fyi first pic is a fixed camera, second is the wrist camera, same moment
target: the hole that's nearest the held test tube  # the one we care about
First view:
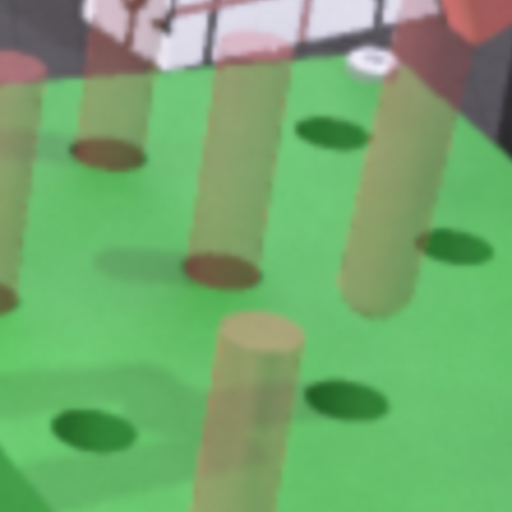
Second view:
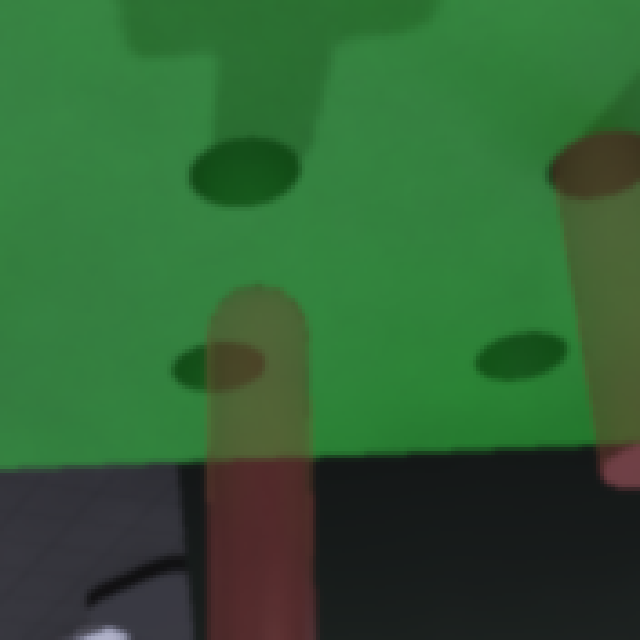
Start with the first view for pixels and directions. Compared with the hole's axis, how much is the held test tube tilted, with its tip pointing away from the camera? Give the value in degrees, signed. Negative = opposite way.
+4

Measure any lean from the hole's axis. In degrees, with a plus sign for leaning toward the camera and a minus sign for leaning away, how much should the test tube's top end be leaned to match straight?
-4°

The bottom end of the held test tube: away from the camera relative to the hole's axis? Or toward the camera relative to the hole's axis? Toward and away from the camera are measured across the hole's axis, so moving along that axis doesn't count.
Away

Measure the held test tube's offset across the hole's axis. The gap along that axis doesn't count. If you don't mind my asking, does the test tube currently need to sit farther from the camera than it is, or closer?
closer

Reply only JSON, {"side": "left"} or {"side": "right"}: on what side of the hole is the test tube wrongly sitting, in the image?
{"side": "right"}

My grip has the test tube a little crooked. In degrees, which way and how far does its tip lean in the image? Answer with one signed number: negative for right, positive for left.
3°

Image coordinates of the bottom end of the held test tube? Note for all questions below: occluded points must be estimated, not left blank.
[370, 312]

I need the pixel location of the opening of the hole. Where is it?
[346, 400]

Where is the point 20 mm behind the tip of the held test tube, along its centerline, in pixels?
[406, 155]

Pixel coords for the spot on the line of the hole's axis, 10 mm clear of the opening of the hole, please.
[360, 320]

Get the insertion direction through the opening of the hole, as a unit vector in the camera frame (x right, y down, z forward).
[-0.09, 0.87, 0.49]

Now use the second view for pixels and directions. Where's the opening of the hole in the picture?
[244, 173]

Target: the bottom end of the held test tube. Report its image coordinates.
[257, 293]

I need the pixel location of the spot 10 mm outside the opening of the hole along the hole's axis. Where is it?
[256, 277]

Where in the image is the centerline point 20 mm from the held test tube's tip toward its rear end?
[260, 510]

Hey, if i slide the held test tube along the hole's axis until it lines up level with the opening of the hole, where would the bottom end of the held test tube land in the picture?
[245, 181]

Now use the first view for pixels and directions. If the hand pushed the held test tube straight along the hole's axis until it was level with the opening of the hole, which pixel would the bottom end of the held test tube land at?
[354, 399]
